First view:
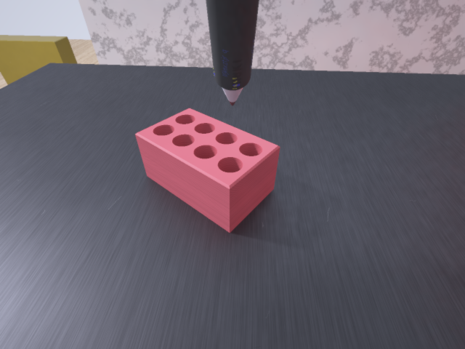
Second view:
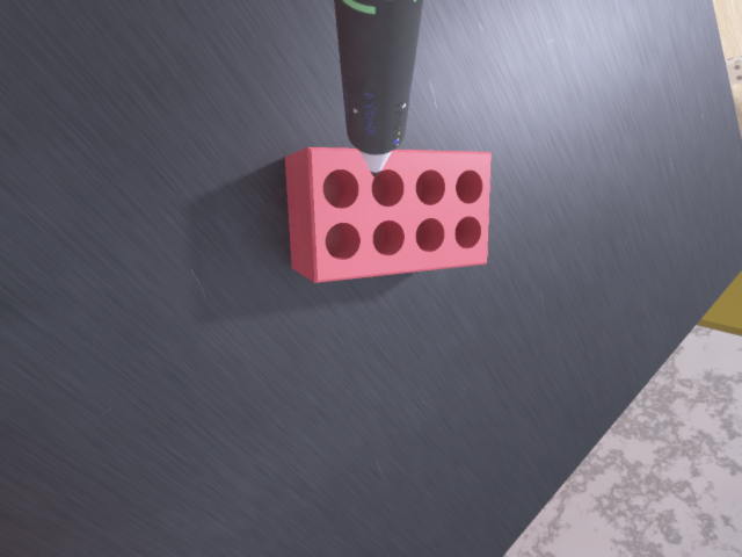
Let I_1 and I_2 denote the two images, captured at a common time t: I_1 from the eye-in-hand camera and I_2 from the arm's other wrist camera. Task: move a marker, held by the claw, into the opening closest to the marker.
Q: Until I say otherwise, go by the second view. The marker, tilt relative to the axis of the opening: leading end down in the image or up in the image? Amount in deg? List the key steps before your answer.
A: Leading end at (375, 175)
50 mm back along its center line: (377, 59)
If it were straight, that would be at (468, 163)
The difference has a component of 113.5 px up in the image
At about 4.85 px/mm, that's 113.5 / 4.85 = 23.4 mm
Its tail end leans asin(23.4 / 50) = 28° that way, so its leading end points down in the image
So: 28° down
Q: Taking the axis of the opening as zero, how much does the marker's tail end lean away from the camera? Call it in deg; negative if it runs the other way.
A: -22
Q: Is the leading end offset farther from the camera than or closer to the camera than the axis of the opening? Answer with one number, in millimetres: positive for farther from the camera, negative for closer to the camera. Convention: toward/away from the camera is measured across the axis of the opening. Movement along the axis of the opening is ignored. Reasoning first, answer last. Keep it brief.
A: The second view: leading end at (375, 175), opening at (341, 189)
The first view: leading end at (232, 104), opening at (230, 164)
Let g be the gap along the axis, d the offset away from the second view's camera, and s the offset downward in the second view
s ≈ -3.9 mm
In the second view it looks 11.6 mm out along the axis: 0.34 g + 0.94 d + 0.03 s = 11.6
In the first view it looks 32.3 mm out along the axis: 0.78 g + 0.36 d + 0.51 s = 32.3
Solving: g = 45.9 mm, d = -4.1 mm
So: -4.1
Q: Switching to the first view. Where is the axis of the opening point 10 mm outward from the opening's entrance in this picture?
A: (230, 152)
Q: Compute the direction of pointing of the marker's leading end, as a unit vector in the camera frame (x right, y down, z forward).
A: [0.00, 0.25, 0.97]
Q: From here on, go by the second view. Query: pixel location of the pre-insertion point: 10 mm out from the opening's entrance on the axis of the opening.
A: (349, 188)
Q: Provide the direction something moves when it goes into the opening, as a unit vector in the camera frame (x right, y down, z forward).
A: [-0.41, -0.18, 0.90]
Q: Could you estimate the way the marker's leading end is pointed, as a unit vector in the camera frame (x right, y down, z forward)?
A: [0.00, 0.25, 0.97]
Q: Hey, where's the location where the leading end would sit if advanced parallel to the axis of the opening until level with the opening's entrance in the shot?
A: (331, 180)
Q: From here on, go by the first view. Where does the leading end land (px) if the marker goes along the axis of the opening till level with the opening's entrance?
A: (232, 169)
